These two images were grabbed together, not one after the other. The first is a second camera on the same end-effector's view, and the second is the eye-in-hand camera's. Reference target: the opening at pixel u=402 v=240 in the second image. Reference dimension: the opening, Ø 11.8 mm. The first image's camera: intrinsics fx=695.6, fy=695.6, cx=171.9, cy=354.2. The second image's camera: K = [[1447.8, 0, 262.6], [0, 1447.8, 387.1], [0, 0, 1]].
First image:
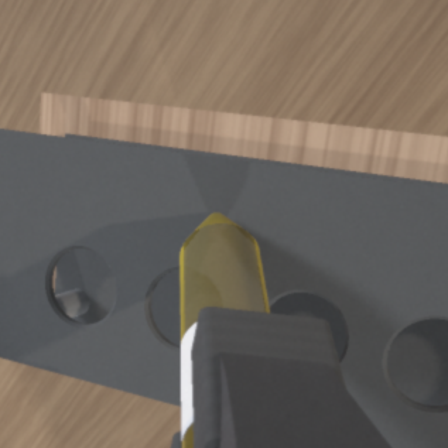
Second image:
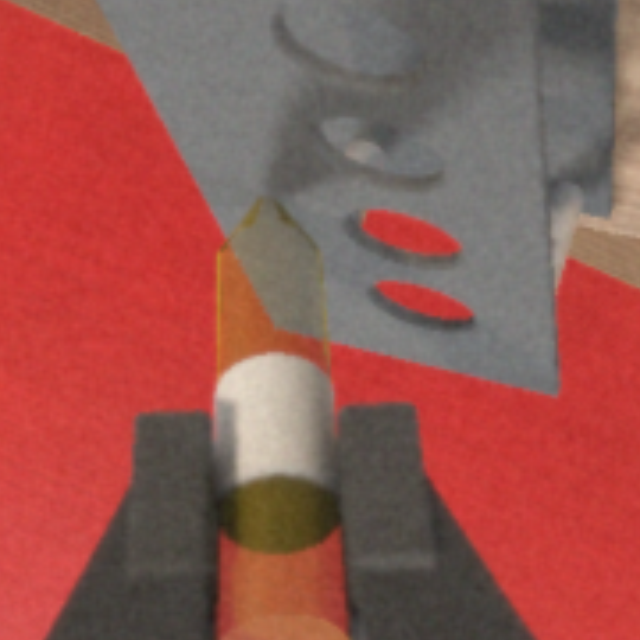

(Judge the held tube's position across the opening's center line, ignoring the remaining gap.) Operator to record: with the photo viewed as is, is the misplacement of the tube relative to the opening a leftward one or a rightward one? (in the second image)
Leftward

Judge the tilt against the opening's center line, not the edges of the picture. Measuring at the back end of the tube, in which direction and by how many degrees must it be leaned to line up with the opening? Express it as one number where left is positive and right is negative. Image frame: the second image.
+15°

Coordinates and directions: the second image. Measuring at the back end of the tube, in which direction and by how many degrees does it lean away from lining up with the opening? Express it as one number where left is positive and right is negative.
-15°

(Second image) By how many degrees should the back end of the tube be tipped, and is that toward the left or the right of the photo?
15°, toward the left.

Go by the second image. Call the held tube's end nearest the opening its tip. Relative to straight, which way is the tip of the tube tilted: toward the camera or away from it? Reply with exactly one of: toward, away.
away

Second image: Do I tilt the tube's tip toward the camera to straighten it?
Yes.
